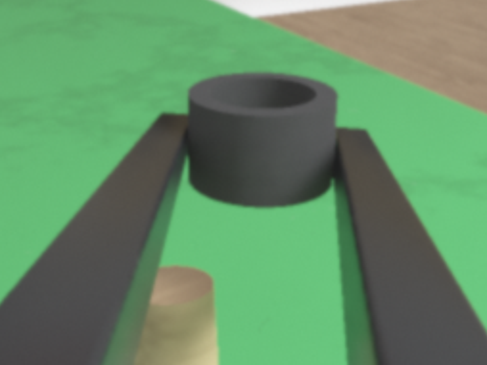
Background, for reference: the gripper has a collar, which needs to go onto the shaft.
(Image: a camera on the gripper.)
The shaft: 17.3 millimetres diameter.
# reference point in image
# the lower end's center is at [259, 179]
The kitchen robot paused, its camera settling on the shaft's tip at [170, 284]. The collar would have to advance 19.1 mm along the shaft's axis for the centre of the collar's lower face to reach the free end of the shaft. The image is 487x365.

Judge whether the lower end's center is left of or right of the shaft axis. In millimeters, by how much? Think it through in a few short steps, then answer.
Lower end at [259, 179], shaft at [170, 284]
Gap along the axis ≈ 19.1 mm
Pushed straight on, it lands at [262, 268]
Its miss has a component of 92.7 px right
Scale that way ≈ 5.0 px/mm
Offset = 92.7 / 5.0 = 18.5 mm
Final answer: right, 18.5 mm
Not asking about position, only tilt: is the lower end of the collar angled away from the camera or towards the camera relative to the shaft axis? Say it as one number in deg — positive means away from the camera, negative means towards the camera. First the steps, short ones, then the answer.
If it were straight, the collar would be seen about 70° from end-on
It's seen about 68° from end-on
Its rear end leans 70 - 68 = 2° towards the camera, so its lower end points away from the camera
Final answer: 2
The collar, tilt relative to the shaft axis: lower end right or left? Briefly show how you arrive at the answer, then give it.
Lower end at [259, 179]
10 mm back along its center line: [261, 131]
If it were straight, that would be at [258, 130]
The difference has a component of 2.8 px right
At about 5.23 px/mm, that's 2.8 / 5.23 = 0.5 mm
Its rear end leans asin(0.5 / 10) = 3° that way, so its lower end points left
Final answer: left
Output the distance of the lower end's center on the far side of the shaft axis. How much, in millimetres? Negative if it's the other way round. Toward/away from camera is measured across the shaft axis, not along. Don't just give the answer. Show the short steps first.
Lower end at [259, 179], shaft at [170, 284]
Gap along the axis ≈ 19.1 mm
Pushed straight on, it lands at [262, 268]
Its miss has a component of 12.2 px away from the camera
Scale that way ≈ 2.21 px/mm
Offset = 12.2 / 2.21 = 5.5 mm
Final answer: 5.5
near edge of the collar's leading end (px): [264, 208]
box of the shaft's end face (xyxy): [126, 265, 213, 305]
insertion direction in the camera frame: [0.06, 0.93, 0.35]
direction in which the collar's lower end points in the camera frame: [0.01, 0.92, 0.38]
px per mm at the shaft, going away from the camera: 2.3
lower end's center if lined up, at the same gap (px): [164, 194]
